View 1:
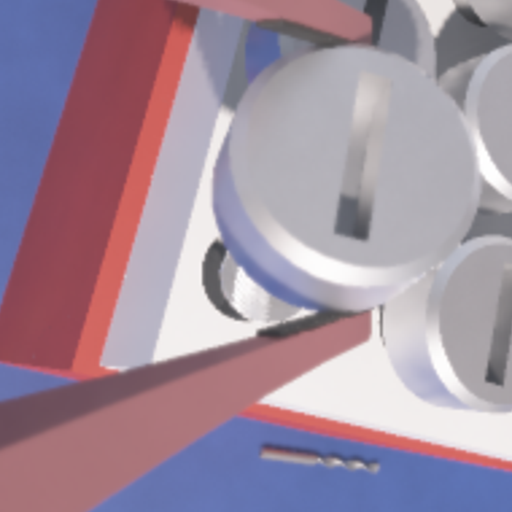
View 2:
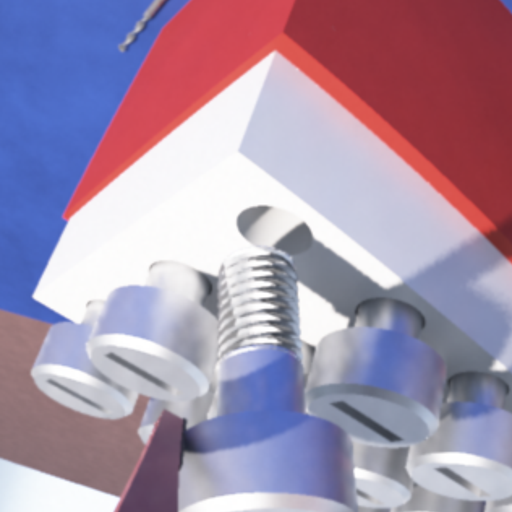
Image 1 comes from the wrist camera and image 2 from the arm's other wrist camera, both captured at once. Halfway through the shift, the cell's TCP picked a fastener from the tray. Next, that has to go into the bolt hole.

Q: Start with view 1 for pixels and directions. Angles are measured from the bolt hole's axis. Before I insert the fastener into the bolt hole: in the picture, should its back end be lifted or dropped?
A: Dropped
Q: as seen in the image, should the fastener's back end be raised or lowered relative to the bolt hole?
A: it should be lowered.
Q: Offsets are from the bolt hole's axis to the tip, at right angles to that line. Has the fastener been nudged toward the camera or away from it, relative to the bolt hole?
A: Toward it
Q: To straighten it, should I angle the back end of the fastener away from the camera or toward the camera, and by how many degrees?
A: Away from the camera, 11 degrees
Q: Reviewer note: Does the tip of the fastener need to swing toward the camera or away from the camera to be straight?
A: The tip needs to swing 11° toward the camera.
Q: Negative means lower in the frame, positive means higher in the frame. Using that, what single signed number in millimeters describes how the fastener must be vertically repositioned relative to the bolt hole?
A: +1 mm
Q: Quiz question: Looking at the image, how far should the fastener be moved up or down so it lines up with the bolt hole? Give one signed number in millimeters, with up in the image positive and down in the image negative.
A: +1 mm
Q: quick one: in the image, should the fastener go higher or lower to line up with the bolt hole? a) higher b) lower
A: a
